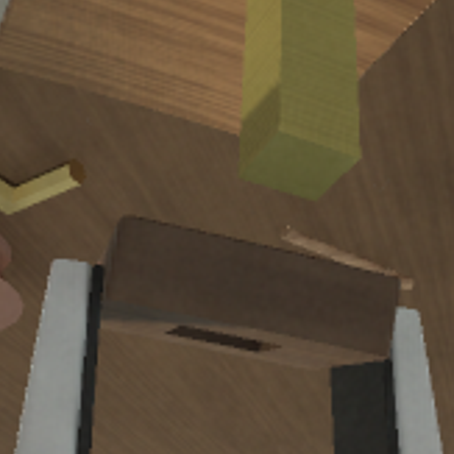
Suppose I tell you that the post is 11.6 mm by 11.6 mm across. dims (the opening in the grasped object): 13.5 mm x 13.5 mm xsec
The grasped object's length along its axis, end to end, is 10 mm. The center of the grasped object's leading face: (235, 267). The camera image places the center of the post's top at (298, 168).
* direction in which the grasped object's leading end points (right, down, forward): [0.18, -0.98, 0.03]
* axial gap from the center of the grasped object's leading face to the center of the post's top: 0.99 cm
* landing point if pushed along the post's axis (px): (238, 204)
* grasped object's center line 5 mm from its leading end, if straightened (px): (234, 300)
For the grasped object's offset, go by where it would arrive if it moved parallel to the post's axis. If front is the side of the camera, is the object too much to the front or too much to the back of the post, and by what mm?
Too much to the back, 9.1 mm.
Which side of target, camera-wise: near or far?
Far.
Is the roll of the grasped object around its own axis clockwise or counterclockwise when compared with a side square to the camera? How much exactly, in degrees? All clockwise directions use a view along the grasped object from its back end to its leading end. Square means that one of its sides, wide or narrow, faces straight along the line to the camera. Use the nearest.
clockwise, 11°
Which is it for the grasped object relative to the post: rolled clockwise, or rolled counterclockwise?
counterclockwise
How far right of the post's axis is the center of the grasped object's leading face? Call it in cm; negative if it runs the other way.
-0.77
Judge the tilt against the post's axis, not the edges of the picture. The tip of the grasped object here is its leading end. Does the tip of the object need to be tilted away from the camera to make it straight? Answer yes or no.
yes
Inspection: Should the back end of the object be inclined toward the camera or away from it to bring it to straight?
The back end should be inclined 18° toward the camera.
